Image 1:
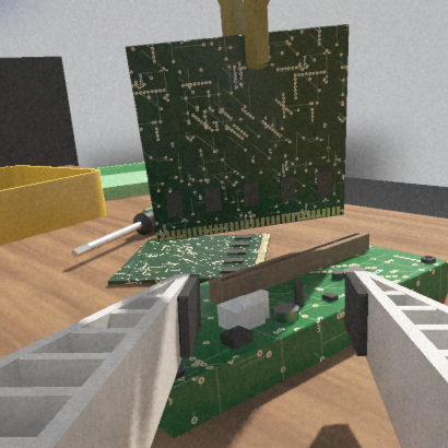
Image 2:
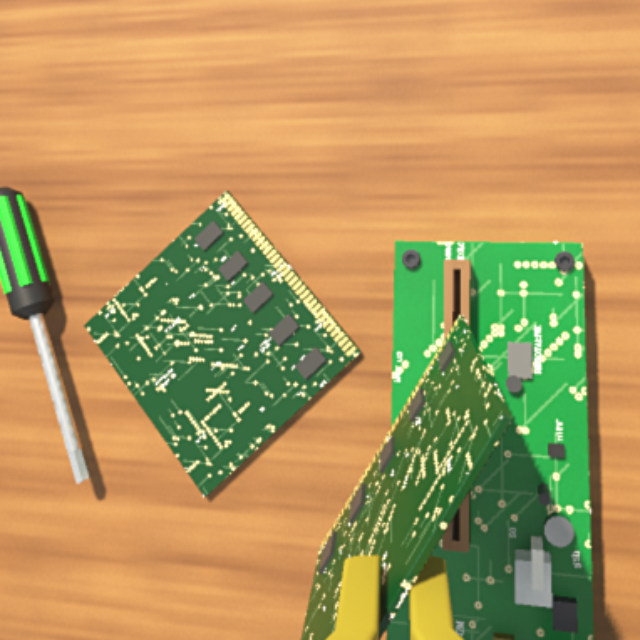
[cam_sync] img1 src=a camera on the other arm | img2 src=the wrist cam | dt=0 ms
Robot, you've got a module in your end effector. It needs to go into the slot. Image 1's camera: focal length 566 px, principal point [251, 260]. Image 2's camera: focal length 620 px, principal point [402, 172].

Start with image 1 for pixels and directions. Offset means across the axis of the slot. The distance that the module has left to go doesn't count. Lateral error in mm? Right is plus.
-16.1 mm

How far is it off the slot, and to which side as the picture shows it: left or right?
16.1 mm to the left

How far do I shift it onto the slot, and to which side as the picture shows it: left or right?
16.1 mm to the right

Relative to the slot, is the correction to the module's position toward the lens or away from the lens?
Toward the lens

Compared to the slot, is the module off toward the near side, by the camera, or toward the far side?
Toward the far side, 7.1 mm.

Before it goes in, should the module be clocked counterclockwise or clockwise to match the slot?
counterclockwise

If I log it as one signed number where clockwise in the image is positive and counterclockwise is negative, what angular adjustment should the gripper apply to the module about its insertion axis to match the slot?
-31°

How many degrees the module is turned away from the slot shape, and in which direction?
31° clockwise

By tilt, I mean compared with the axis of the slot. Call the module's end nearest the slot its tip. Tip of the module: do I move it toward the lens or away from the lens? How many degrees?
Toward the lens, 14°

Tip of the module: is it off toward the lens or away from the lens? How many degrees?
Away from the lens, 14°

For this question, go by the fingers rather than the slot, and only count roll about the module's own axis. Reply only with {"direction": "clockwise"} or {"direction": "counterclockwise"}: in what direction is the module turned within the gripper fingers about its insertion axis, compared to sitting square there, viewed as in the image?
{"direction": "clockwise"}

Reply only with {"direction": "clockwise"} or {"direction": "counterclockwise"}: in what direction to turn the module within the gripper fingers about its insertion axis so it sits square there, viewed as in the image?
{"direction": "counterclockwise"}

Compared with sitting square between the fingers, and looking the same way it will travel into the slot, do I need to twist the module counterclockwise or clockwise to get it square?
counterclockwise
